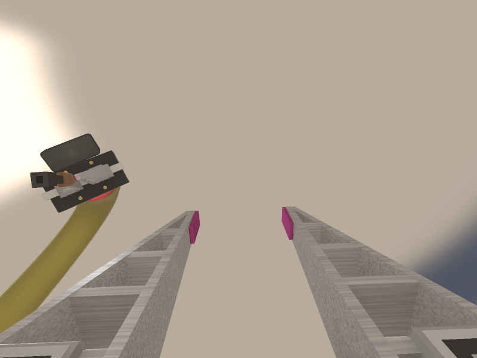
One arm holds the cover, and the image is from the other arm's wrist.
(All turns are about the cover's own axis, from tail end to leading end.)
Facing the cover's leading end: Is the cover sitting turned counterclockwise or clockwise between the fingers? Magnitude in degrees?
Clockwise, 20 deg
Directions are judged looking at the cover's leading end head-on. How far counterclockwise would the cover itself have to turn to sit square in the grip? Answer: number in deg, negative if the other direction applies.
20
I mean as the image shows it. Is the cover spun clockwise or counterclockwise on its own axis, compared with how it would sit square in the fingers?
Clockwise
